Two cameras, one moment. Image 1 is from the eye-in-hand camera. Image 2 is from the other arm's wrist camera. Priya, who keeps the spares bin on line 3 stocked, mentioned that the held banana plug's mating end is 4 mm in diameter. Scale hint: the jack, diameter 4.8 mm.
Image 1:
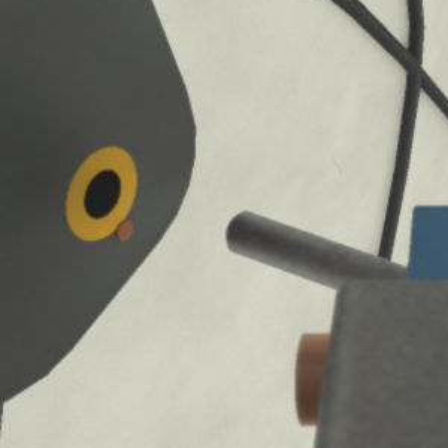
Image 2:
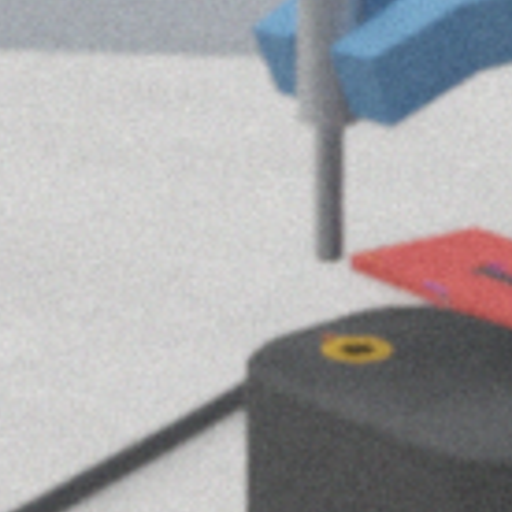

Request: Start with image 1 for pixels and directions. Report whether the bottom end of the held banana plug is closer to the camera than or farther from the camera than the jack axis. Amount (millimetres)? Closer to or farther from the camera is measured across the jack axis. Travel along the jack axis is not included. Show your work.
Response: Image 1: tip at [234, 229], jack at [102, 194]
Image 2: tip at [328, 260], jack at [357, 349]
Let g be the gap along the axis, d the offset away from image 1's camera, and s the offset downward in image 1
s ≈ -1.0 mm
In image 1 it looks 11.5 mm out along the axis: 0.79 g + 0.61 d = 11.5
In image 2 it looks -3.7 mm across the axis (right is positive): -0.97 d + 0.26 s = -3.7
Solving: g = 11.8 mm, d = 3.5 mm
Answer: farther, 3.5 mm
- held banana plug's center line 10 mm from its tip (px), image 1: [330, 263]
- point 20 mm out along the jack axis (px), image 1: [291, 262]
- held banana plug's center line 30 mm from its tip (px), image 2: [330, 24]
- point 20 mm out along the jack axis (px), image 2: [359, 197]
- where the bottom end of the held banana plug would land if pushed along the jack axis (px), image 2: [327, 348]
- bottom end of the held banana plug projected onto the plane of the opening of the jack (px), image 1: [130, 192]
